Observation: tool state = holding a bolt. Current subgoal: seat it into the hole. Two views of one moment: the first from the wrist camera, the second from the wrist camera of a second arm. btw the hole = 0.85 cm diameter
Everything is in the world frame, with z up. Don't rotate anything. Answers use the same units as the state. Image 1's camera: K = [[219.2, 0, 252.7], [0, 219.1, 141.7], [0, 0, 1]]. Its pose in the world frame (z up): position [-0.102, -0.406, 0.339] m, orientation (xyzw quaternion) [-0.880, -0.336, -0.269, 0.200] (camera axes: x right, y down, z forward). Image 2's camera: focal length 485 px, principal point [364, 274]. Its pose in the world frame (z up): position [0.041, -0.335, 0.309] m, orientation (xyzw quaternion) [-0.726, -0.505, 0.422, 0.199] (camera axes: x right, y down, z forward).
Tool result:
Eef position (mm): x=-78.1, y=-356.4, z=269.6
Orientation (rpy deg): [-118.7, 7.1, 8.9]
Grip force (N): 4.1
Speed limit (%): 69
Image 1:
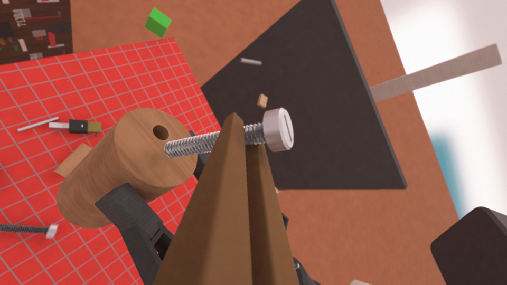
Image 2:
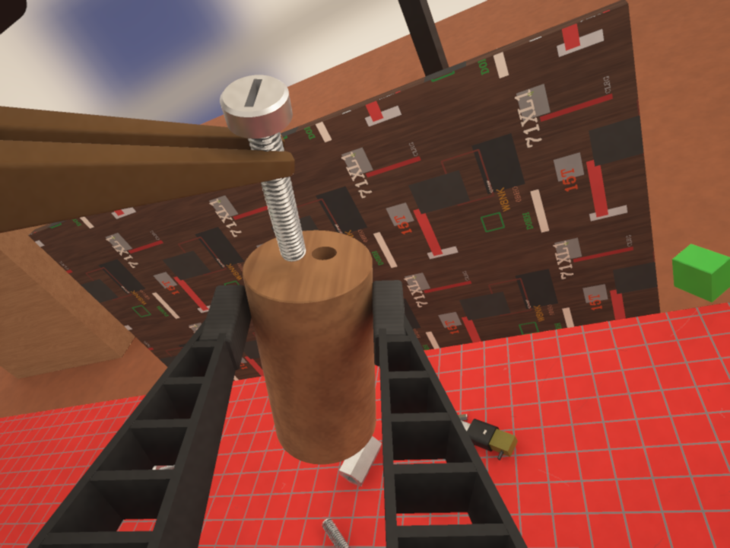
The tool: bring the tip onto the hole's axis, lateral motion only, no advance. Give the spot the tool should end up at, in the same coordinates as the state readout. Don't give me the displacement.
x=-86.0, y=-347.6, z=265.9
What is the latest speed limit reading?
69%
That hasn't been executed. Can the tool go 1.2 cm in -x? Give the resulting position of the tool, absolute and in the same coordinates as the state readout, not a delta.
x=-90.1, y=-356.4, z=269.6
